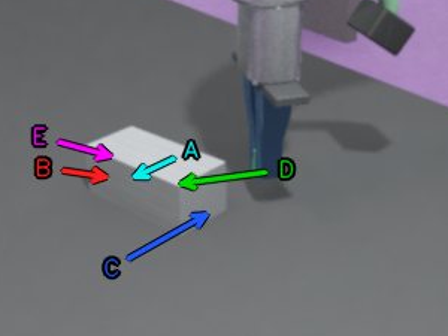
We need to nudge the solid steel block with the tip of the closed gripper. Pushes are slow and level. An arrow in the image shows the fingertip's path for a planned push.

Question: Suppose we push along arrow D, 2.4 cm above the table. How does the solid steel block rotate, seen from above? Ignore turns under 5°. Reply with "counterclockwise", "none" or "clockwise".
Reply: clockwise
